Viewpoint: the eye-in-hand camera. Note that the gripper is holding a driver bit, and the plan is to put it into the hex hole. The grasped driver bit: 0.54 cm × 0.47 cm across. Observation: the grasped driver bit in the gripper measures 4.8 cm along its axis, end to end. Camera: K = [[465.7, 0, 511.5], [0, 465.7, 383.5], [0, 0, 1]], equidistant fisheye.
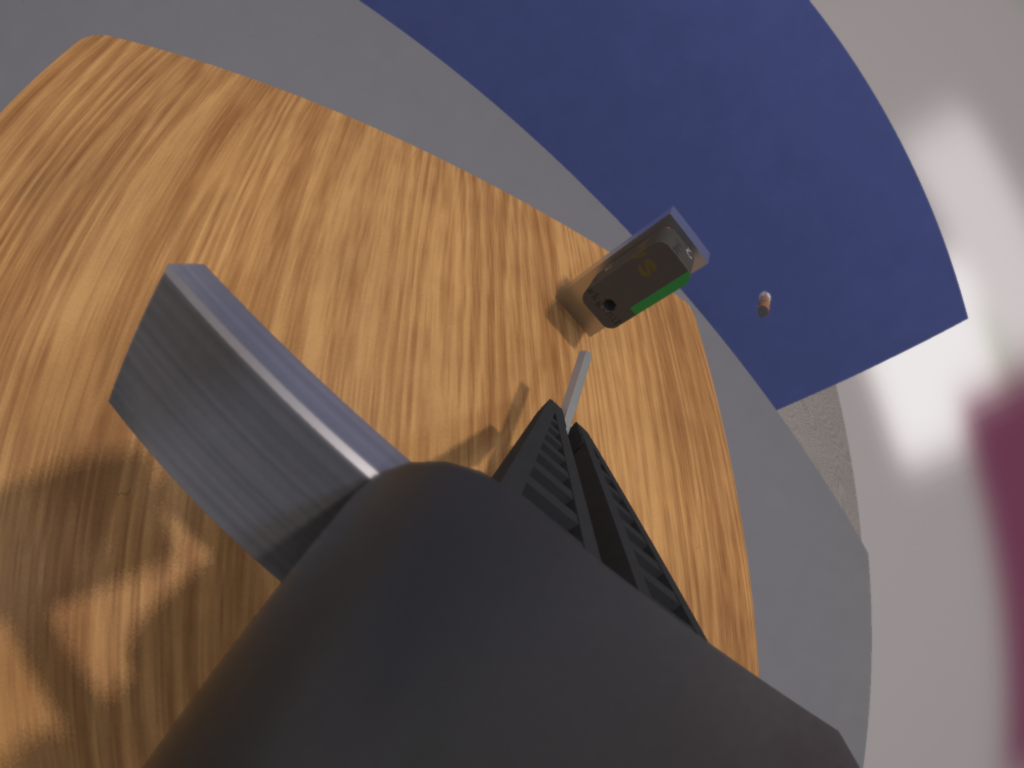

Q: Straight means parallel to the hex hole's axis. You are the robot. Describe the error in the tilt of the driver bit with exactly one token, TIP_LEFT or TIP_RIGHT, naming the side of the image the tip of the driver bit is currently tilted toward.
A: TIP_LEFT
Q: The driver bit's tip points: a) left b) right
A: a
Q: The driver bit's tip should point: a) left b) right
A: b
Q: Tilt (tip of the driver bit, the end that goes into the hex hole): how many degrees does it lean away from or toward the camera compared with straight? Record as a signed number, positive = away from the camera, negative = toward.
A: -7°
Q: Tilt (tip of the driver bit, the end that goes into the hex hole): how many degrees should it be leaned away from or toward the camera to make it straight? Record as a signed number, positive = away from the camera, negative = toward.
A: 7°
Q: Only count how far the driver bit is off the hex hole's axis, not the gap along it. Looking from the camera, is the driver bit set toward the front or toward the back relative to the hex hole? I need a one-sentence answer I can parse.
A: It is set toward the front.
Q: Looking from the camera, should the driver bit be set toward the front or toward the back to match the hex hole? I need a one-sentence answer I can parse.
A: It should be set toward the back.
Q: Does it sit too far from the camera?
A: No.
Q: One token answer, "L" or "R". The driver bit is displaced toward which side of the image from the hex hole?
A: R
